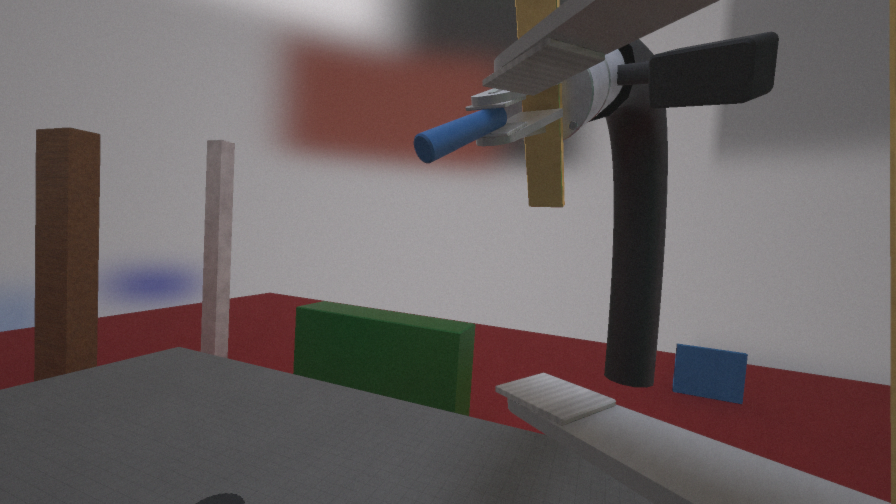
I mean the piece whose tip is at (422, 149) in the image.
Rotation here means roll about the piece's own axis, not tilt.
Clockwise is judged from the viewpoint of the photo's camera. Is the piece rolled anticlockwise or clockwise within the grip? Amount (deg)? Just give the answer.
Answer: 15.5° anticlockwise
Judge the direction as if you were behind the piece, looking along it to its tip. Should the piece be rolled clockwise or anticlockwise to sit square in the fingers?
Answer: anticlockwise
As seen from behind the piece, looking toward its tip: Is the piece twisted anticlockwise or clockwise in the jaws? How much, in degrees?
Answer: 15.5° clockwise
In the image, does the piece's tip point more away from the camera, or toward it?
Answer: toward
